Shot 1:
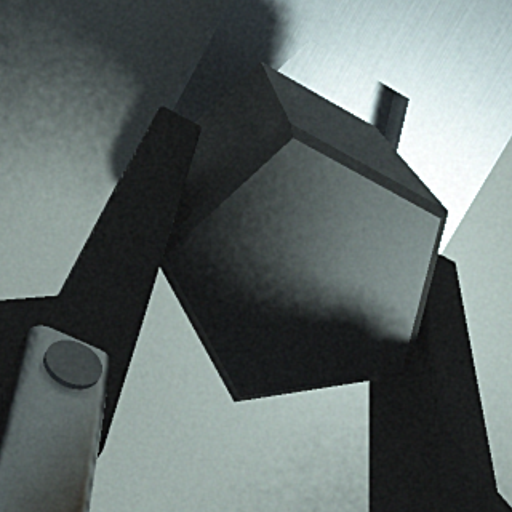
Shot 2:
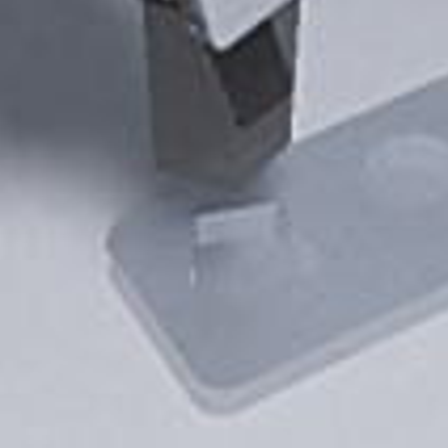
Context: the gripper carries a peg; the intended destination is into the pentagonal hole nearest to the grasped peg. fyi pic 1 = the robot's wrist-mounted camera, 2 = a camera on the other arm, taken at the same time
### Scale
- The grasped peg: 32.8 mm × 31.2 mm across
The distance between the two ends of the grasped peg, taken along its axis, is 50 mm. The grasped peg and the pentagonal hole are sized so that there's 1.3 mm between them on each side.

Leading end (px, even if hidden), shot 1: [274, 171]
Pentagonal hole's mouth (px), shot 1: [320, 140]
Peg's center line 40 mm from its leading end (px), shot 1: [300, 251]
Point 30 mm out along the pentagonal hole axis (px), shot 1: [351, 175]
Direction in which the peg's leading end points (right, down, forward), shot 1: [-0.17, -0.33, 0.93]
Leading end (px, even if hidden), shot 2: [217, 143]
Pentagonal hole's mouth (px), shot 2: [251, 254]
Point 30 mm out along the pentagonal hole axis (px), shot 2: [260, 173]
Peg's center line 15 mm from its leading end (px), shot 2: [217, 95]
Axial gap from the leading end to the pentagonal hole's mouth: 32 mm
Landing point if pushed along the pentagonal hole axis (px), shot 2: [212, 230]
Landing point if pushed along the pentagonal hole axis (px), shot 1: [253, 134]

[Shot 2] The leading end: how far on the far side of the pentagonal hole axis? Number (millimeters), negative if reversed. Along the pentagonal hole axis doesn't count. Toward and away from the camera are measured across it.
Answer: +7

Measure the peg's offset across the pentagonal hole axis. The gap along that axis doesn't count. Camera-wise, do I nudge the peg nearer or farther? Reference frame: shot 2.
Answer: nearer

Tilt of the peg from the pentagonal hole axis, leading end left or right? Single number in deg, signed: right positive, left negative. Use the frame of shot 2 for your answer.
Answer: +2.8

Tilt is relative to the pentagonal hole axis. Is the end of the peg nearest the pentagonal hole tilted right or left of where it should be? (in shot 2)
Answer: right

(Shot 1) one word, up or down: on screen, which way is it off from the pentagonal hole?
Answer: up

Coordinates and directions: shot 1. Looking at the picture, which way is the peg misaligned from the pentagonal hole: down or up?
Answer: Up

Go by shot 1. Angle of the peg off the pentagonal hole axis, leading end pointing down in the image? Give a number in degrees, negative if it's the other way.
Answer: -1.4

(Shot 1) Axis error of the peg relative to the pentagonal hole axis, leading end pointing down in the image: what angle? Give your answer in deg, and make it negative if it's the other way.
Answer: -1.4
